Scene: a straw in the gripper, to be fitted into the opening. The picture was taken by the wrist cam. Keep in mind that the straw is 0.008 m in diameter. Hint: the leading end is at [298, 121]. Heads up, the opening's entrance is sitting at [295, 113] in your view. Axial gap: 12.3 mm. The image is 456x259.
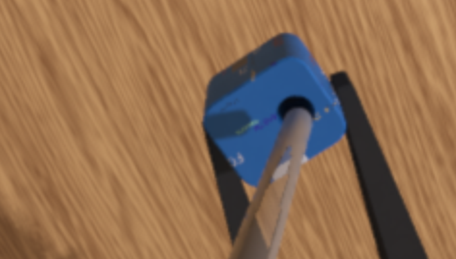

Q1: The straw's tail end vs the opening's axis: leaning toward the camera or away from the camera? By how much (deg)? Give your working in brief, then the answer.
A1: Leading end at [298, 121]
50 mm back along its center line: [283, 167]
If it were straight, that would be at [309, 187]
The difference has a component of 23.0 px toward the camera
At about 3.96 px/mm, that's 23.0 / 3.96 = 5.8 mm
Its tail end leans asin(5.8 / 50) = 7° that way, so its leading end points away from the camera
=> Toward, 7°
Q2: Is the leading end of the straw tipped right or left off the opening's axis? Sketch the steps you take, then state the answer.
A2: Leading end at [298, 121]
50 mm back along its center line: [283, 167]
If it were straight, that would be at [309, 187]
The difference has a component of 22.9 px left
At about 4.25 px/mm, that's 22.9 / 4.25 = 5.4 mm
Its tail end leans asin(5.4 / 50) = 6° that way, so its leading end points right
=> Right
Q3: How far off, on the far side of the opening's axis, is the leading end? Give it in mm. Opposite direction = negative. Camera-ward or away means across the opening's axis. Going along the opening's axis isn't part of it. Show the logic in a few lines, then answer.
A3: Leading end at [298, 121], opening at [295, 113]
Gap along the axis ≈ 12.3 mm
Pushed straight in, it lands at [295, 109]
Its miss has a component of 4.5 px toward the camera
Scale that way ≈ 3.22 px/mm
Offset = 4.5 / 3.22 = 1.4 mm
=> -1.4
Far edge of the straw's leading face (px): [300, 135]
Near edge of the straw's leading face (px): [295, 108]
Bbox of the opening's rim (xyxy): [276, 95, 315, 131]
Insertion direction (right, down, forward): [0.09, -0.25, 0.96]
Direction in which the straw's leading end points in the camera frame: [0.22, -0.16, 0.96]
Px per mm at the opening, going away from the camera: 3.2
